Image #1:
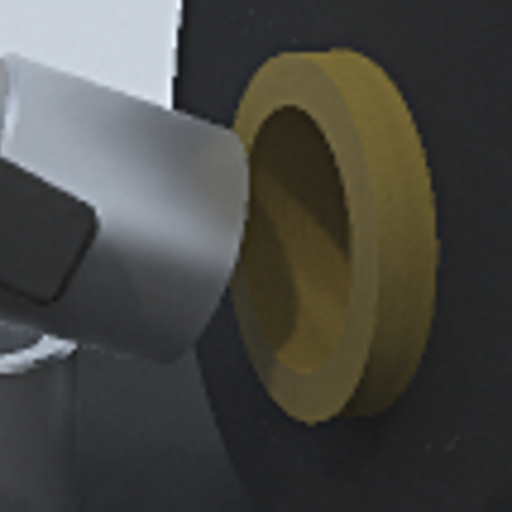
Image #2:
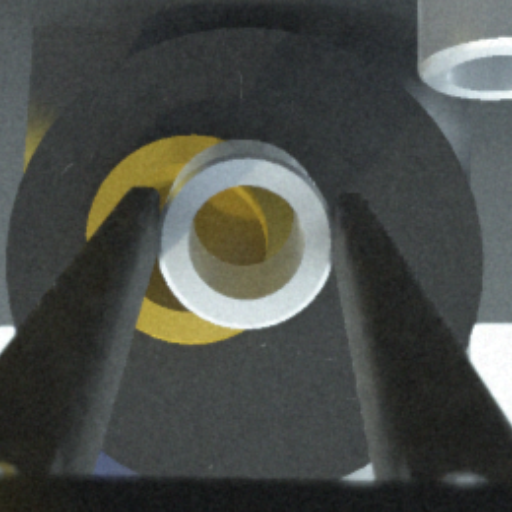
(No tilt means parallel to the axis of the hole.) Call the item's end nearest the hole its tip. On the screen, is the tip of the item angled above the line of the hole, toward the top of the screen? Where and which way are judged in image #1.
No
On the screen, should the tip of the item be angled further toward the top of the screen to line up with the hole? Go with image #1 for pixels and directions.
Yes
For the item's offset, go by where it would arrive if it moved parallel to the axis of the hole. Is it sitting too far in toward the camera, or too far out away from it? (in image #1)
Too far out away from it
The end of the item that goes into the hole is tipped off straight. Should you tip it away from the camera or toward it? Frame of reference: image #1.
toward
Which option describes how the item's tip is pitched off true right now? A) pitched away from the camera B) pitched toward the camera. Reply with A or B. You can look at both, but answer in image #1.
A
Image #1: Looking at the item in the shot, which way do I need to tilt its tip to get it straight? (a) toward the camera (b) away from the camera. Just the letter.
a
